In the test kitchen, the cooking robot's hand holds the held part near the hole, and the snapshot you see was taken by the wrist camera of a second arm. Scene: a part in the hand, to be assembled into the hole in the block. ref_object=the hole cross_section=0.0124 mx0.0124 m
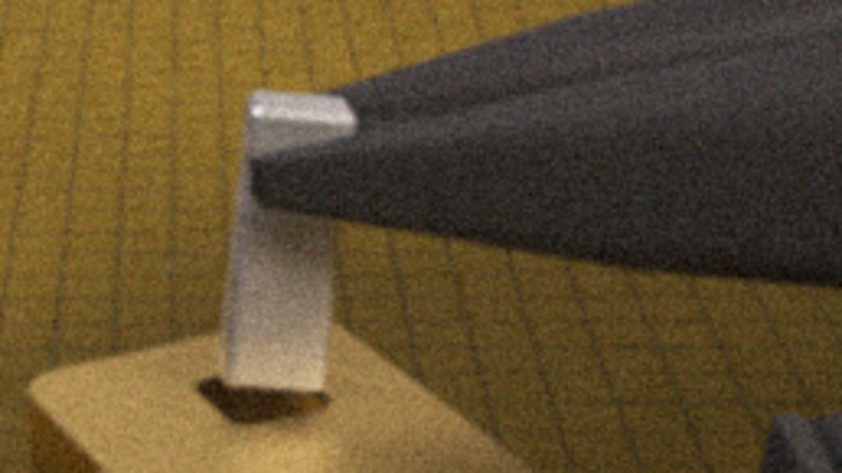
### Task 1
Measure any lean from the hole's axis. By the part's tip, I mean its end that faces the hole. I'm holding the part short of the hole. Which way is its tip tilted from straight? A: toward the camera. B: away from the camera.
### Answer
A
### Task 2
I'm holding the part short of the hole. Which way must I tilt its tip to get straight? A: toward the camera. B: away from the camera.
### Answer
B
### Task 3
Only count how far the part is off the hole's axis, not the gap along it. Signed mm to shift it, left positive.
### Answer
0.8 mm
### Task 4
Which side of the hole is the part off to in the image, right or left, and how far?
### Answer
Right, 0.8 mm
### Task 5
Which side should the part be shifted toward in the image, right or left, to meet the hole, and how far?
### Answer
Left, 0.8 mm
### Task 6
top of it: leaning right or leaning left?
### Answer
right
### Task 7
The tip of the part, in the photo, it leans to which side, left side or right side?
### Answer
left
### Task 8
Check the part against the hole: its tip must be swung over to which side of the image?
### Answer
Right
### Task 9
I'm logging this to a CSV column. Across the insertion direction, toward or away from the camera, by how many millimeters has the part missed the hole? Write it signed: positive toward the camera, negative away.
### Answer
-1.3
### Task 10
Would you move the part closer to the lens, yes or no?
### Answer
Yes
